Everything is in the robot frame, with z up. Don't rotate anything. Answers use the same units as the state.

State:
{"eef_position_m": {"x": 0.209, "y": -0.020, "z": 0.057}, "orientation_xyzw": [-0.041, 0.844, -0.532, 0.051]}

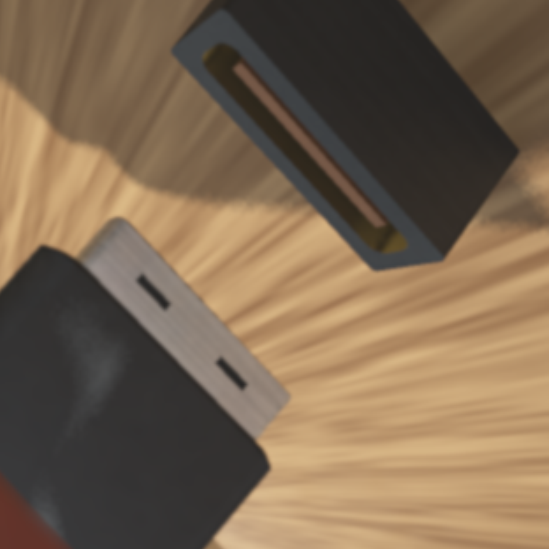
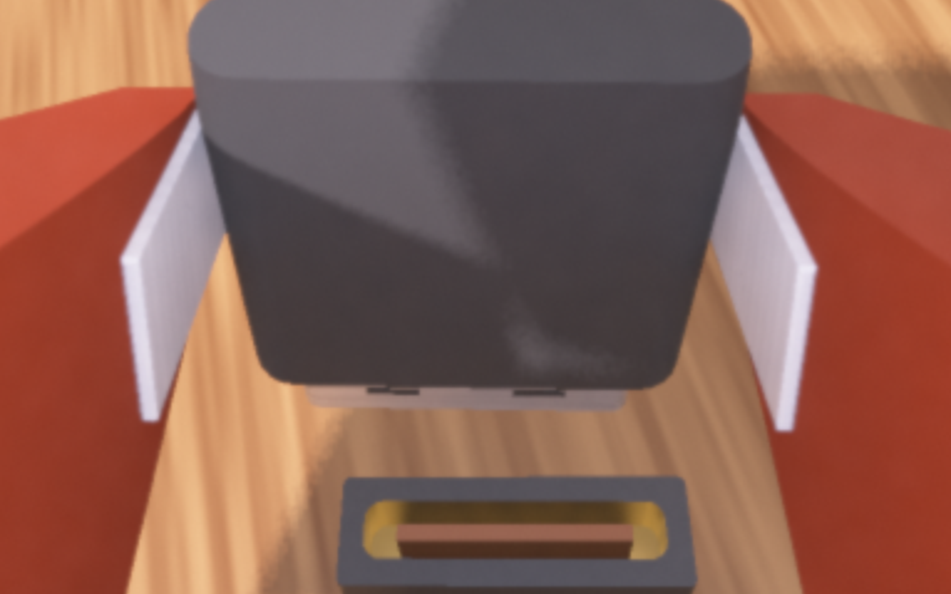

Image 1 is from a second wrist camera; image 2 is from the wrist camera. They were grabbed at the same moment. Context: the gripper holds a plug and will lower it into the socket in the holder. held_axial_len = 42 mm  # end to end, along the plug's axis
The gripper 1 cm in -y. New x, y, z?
{"x": 0.209, "y": -0.030, "z": 0.057}
